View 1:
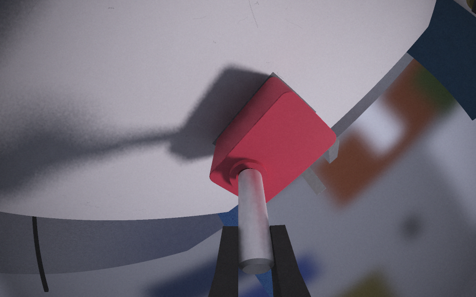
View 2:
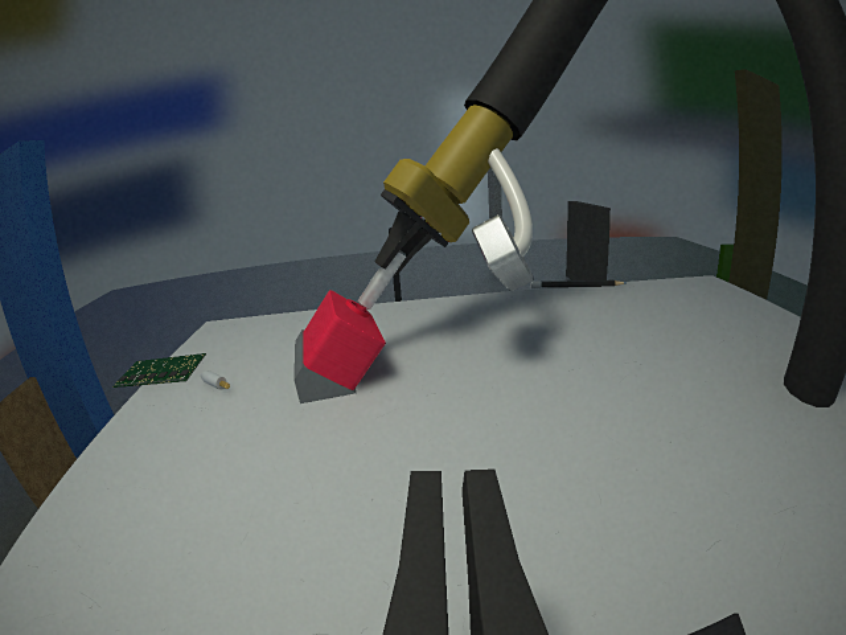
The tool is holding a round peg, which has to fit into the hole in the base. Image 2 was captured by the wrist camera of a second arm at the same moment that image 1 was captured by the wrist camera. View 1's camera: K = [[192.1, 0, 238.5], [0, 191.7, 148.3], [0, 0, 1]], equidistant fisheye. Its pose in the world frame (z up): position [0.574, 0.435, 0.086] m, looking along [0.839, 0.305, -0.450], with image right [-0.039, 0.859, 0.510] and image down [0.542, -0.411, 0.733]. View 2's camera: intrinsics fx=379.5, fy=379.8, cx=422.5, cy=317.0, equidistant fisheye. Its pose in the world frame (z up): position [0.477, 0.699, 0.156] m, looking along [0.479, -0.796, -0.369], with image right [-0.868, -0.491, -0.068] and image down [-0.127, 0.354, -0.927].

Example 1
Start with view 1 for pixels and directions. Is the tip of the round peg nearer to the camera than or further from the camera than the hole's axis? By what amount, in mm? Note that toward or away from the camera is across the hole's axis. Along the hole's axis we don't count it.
3.7 mm nearer
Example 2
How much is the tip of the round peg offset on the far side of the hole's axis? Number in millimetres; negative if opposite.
-3.7
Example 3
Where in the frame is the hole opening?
x=248, y=178
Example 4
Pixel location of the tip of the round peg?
x=249, y=176
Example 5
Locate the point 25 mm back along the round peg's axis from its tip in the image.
x=252, y=209
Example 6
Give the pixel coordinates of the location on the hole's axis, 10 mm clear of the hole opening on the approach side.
x=249, y=189
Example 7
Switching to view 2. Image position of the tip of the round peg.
x=363, y=306
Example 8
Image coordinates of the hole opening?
x=358, y=306
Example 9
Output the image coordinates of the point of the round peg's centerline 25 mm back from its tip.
x=379, y=281
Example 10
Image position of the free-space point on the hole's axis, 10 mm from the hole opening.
x=365, y=297
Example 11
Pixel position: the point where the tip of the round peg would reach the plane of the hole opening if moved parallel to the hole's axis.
x=361, y=309
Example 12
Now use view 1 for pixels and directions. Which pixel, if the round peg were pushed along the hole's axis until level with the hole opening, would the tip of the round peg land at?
x=249, y=173
